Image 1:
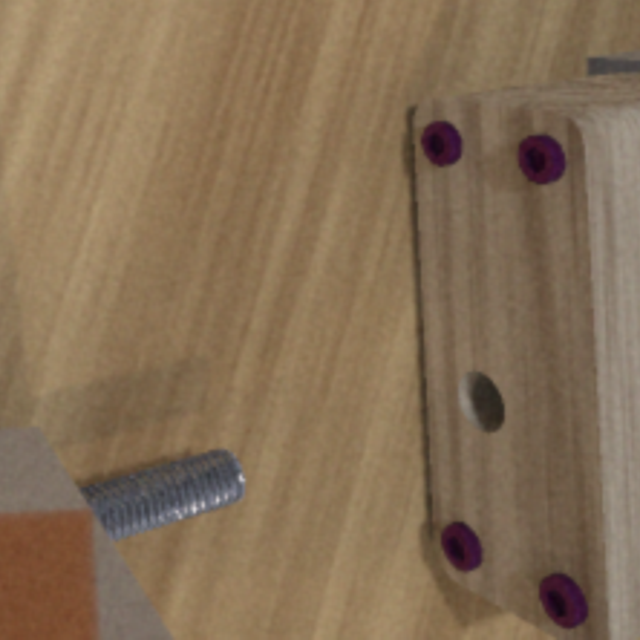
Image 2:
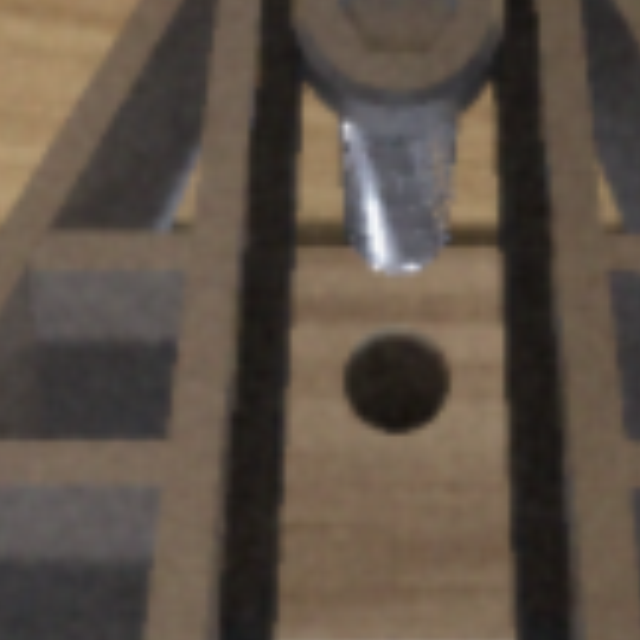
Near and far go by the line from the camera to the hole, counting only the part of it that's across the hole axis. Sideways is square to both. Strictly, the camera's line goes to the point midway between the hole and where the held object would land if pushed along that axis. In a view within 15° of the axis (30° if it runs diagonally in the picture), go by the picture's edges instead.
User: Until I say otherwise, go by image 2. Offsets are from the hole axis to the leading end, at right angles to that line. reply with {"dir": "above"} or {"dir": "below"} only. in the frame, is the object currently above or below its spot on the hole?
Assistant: {"dir": "above"}
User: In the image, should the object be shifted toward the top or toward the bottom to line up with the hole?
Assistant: Toward the bottom
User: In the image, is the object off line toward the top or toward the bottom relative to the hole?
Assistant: Toward the top
